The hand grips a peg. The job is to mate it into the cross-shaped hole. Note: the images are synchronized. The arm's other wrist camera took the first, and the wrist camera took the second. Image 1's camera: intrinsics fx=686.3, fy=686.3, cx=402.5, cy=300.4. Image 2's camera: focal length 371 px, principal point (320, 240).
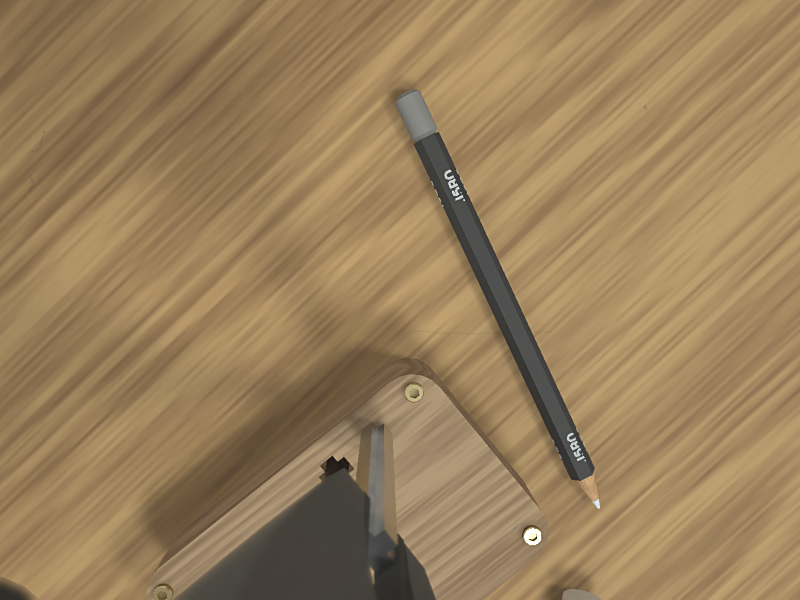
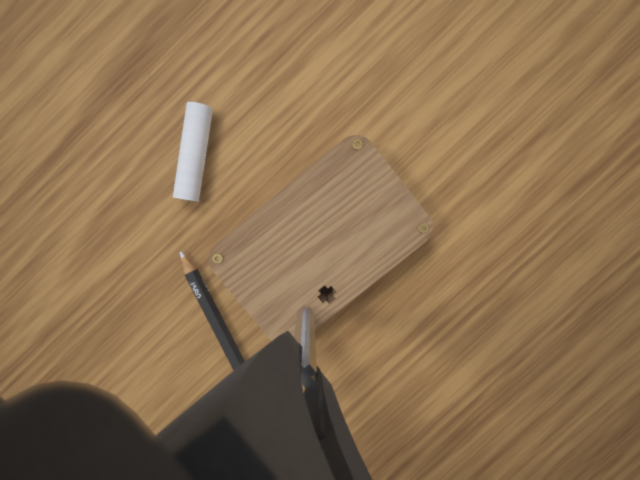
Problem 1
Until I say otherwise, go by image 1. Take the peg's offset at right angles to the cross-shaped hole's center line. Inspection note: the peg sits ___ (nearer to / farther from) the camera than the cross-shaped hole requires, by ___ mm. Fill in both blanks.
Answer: Nearer to, 9.5 mm

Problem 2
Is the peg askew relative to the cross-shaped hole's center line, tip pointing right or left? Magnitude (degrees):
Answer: 1 degree right

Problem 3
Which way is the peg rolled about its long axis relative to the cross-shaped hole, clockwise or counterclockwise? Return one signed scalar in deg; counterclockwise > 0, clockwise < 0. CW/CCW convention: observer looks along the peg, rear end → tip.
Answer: -2

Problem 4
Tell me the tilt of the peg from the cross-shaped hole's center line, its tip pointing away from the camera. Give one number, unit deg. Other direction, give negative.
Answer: 1

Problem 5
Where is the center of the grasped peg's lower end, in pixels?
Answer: (376, 437)

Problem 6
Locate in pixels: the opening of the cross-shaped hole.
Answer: (336, 473)

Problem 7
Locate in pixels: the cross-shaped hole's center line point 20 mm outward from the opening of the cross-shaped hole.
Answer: (331, 506)

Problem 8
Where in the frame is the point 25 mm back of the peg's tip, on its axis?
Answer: (375, 472)

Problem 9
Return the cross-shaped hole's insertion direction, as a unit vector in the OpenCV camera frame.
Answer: [-0.04, -0.10, 0.99]

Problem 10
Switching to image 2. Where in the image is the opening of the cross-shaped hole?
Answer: (326, 294)

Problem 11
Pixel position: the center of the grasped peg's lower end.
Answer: (305, 314)

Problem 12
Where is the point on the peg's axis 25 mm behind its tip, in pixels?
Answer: (304, 332)

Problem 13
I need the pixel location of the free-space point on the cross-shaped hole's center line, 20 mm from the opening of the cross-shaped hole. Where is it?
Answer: (328, 305)

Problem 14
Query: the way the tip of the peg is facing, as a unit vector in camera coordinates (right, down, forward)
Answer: [-0.03, -0.08, 1.00]

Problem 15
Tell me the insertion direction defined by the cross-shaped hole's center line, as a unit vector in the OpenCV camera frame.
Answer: [-0.01, -0.07, 1.00]

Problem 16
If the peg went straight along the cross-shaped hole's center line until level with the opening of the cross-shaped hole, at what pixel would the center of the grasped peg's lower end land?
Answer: (305, 313)

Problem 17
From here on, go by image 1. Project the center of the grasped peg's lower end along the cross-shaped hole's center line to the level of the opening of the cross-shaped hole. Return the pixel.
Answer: (376, 437)
